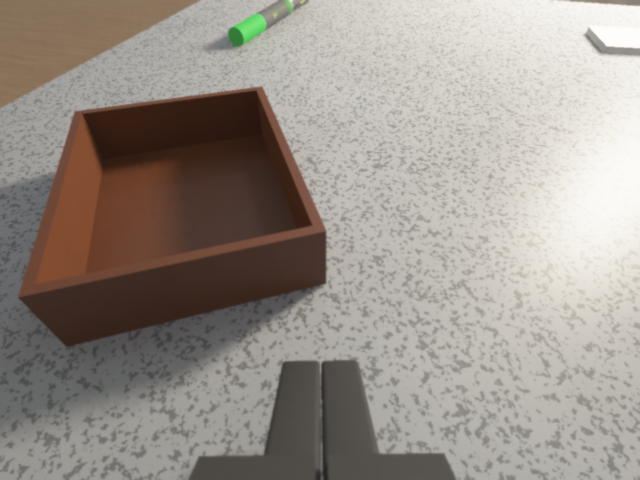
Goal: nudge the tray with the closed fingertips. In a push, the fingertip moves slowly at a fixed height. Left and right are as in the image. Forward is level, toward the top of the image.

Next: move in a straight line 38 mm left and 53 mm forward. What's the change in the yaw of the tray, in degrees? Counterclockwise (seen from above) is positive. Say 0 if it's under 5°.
0

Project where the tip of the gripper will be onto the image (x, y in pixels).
[225, 246]

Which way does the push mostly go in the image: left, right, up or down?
up

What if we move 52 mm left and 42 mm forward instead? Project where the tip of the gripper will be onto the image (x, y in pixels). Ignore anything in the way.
[183, 267]

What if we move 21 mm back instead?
[320, 449]

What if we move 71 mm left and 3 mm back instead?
[80, 383]

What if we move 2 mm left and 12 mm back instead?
[312, 414]
